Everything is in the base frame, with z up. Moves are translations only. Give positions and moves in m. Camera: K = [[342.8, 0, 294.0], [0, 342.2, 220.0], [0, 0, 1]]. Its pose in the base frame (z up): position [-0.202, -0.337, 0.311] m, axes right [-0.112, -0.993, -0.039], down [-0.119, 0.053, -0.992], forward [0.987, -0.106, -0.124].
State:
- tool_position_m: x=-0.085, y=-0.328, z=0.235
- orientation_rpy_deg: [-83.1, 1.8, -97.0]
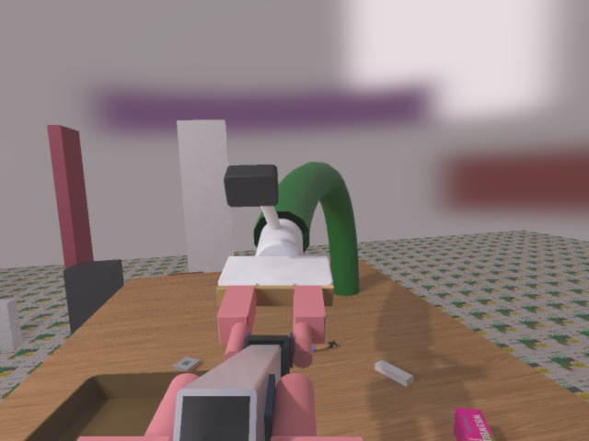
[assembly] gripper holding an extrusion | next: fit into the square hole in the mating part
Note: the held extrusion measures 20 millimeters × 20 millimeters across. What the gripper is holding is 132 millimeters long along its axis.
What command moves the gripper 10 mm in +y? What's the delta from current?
x=0.000, y=0.010, z=0.000

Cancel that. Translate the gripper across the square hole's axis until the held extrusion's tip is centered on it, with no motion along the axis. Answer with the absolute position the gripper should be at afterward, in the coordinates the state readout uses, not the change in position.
x=-0.085, y=-0.328, z=0.235
